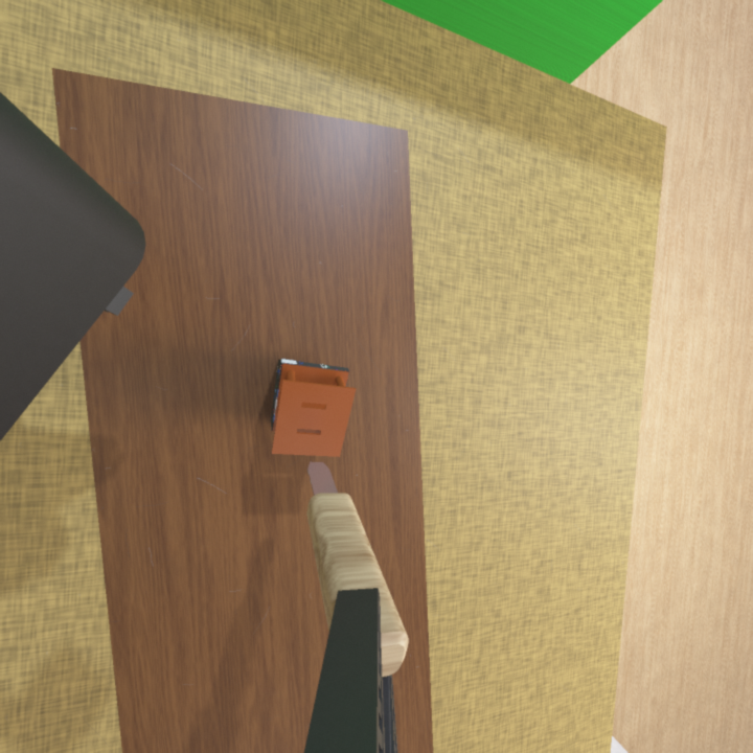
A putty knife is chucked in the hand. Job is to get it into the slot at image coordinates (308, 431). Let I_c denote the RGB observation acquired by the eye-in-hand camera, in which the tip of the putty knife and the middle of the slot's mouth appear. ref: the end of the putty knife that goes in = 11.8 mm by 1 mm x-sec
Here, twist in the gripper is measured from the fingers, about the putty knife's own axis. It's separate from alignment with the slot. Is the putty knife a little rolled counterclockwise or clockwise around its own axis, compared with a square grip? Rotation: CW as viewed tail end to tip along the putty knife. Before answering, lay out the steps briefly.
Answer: Across its tip, its midline runs from (309, 462) to (323, 462)
Square in the fingers, that would run from (310, 464) to (322, 460)
So it's rolled about 24° clockwise
Final answer: clockwise
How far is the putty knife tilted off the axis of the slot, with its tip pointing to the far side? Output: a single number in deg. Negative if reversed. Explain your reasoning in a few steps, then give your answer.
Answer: If it were straight, the putty knife would be seen about 39° from end-on
It's seen about 30° from end-on
Its tail end leans 39 - 30 = 9° to the near side, so its tip points to the far side
Final answer: 9
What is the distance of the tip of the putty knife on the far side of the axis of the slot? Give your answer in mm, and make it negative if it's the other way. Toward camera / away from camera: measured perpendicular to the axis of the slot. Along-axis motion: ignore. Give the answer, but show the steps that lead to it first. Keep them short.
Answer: Tip at (316, 462), slot at (308, 431)
Gap along the axis ≈ 17.0 mm
Pushed straight in, it lands at (314, 445)
Its miss has a component of 13.9 px to the far side
Scale that way ≈ 1.38 px/mm
Offset = 13.9 / 1.38 = 10.1 mm
Final answer: 10.1
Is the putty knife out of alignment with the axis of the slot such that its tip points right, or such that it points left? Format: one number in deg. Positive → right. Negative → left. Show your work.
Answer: Tip at (316, 462)
50 mm back along its center line: (333, 518)
If it were straight, that would be at (326, 534)
The difference has a component of 8.2 px right
At about 2.35 px/mm, that's 8.2 / 2.35 = 3.5 mm
Its tail end leans asin(3.5 / 50) = 4° that way, so its tip points left
Final answer: -4
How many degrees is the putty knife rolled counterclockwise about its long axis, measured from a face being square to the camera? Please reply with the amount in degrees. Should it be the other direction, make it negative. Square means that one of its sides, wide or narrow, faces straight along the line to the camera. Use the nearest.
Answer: -24
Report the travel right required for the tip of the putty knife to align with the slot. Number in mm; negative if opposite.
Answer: -1.9
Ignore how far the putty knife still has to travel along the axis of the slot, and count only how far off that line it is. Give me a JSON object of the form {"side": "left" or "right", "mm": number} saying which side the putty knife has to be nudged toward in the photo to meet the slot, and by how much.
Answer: {"side": "left", "mm": 1.9}
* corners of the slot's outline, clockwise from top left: (297, 428), (321, 430), (320, 435), (296, 433)
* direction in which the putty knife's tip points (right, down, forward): [-0.31, -0.25, 0.92]
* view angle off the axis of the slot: 33°
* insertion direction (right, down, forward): [-0.25, -0.41, 0.88]
